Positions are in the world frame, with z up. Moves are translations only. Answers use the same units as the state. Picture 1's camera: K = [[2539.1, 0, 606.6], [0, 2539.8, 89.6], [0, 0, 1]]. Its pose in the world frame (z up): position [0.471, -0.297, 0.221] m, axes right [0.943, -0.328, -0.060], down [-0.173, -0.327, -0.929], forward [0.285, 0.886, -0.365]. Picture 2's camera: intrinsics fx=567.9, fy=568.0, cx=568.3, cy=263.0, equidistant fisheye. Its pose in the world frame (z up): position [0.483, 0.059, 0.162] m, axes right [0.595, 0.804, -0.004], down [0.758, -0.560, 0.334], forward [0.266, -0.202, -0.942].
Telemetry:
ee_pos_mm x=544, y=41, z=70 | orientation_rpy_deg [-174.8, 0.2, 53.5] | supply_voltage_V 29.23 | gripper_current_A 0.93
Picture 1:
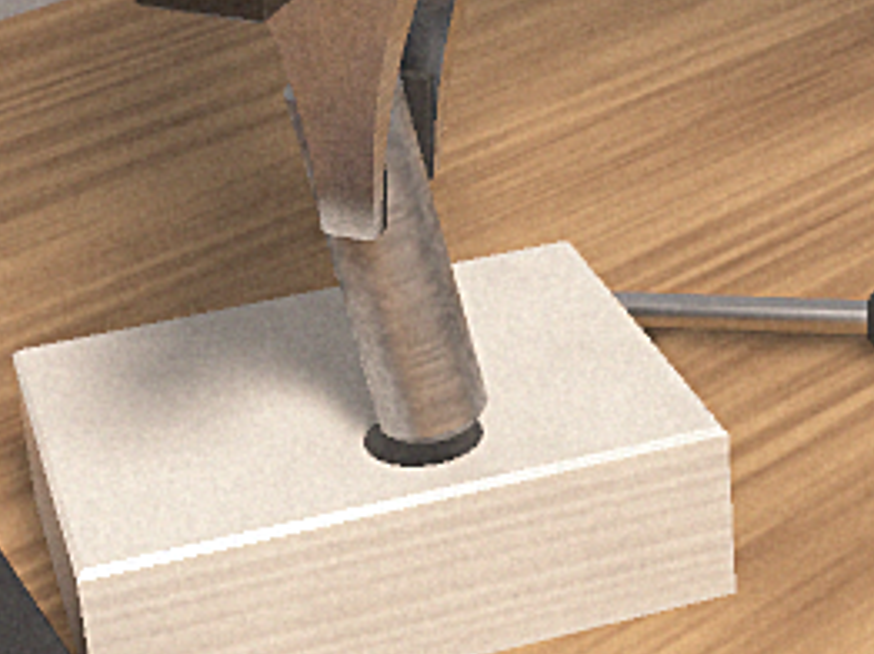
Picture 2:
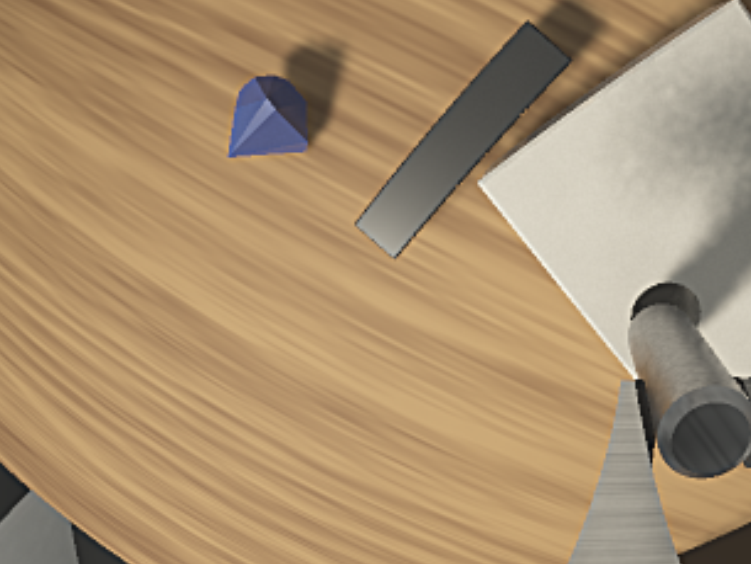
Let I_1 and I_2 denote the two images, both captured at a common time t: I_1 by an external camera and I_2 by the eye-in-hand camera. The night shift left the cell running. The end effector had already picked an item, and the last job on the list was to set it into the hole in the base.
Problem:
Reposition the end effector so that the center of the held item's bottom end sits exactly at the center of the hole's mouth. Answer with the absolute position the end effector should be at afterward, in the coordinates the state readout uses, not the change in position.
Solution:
x=542, y=45, z=66
